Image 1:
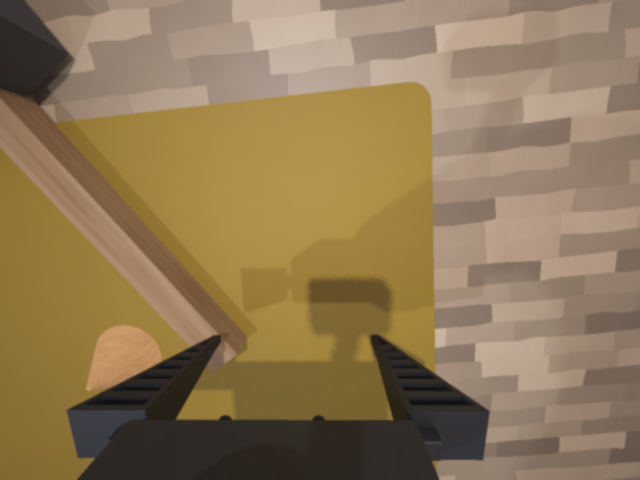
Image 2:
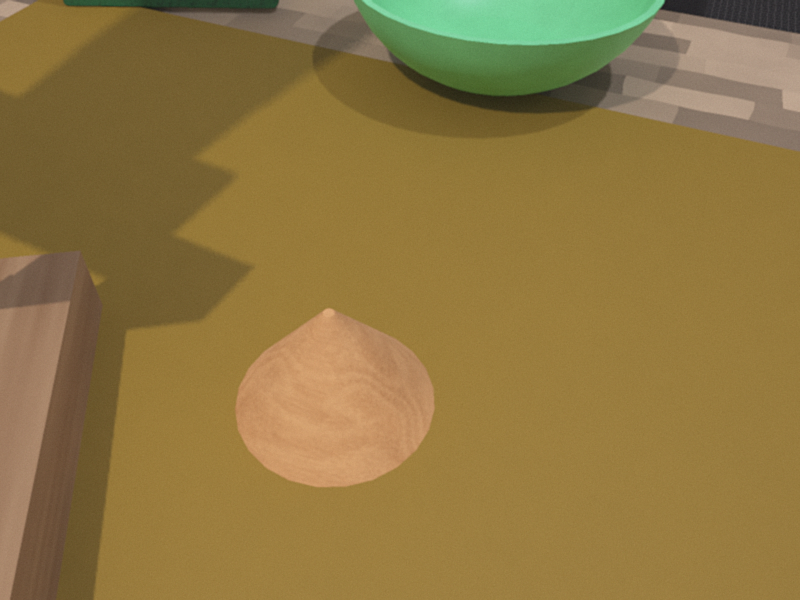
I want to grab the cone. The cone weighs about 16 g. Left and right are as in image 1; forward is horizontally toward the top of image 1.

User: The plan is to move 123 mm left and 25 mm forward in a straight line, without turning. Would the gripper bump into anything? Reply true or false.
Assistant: false
